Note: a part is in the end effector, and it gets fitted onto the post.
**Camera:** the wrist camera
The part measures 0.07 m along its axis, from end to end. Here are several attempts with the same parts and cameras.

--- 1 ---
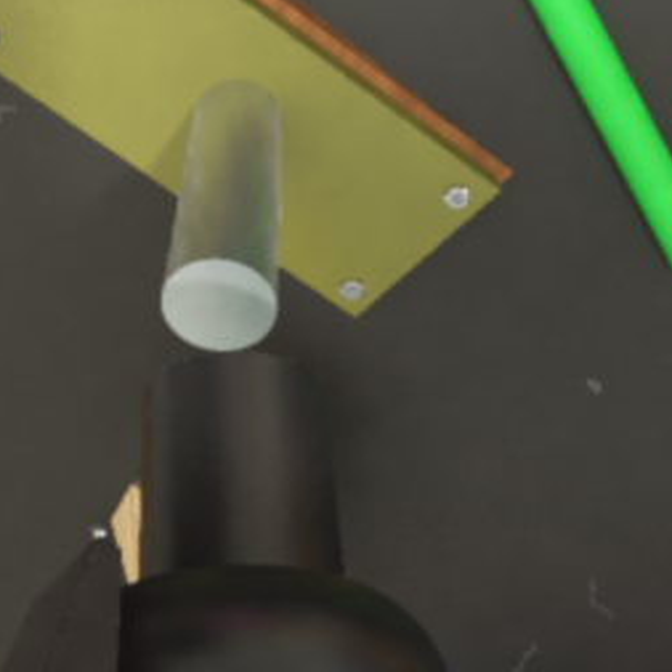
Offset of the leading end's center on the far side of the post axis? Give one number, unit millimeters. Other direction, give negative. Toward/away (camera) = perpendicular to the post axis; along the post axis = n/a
-3

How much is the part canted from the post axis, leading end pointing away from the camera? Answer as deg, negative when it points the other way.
-18

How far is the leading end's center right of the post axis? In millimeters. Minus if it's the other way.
3
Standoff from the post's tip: 19 mm

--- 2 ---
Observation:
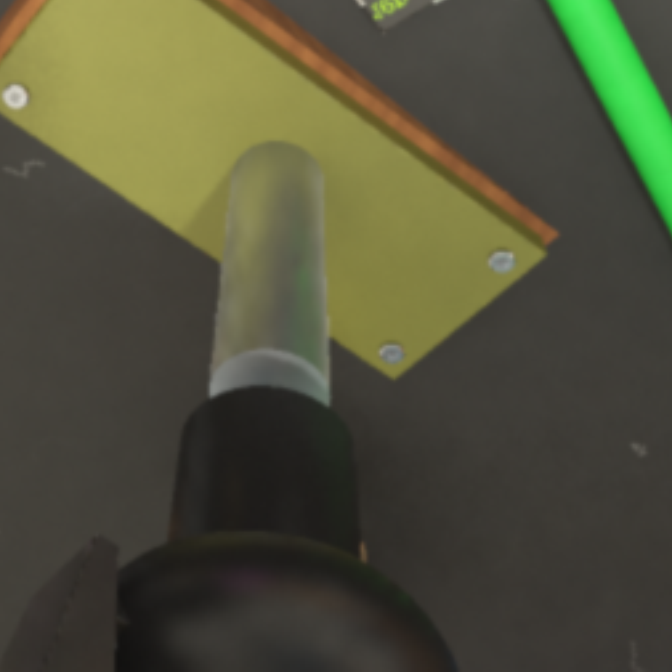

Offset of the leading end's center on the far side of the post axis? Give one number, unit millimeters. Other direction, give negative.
0

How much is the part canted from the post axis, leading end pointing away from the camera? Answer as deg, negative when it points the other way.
0

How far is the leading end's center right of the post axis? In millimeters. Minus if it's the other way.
0
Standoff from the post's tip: 9 mm

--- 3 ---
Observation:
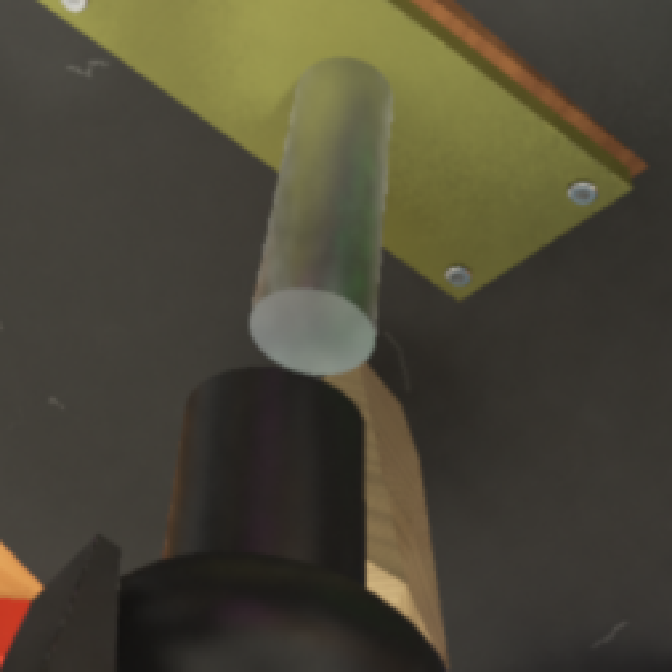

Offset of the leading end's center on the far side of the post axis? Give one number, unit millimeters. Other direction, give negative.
4

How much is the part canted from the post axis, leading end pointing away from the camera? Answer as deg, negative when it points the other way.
-3

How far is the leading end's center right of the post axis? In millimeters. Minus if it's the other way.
-3
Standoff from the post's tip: 11 mm

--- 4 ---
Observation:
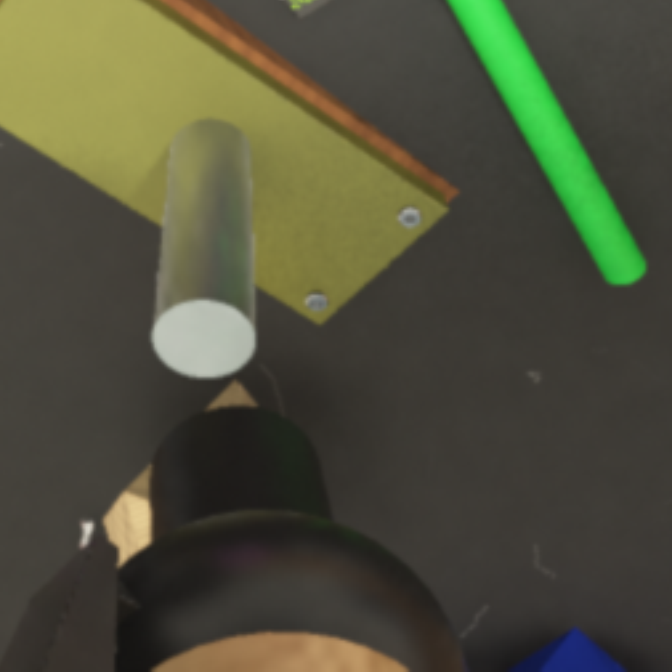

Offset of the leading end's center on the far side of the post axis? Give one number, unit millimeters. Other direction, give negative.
-6

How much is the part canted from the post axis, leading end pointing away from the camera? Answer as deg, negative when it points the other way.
12

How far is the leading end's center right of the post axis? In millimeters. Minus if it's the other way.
5
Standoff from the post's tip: 30 mm
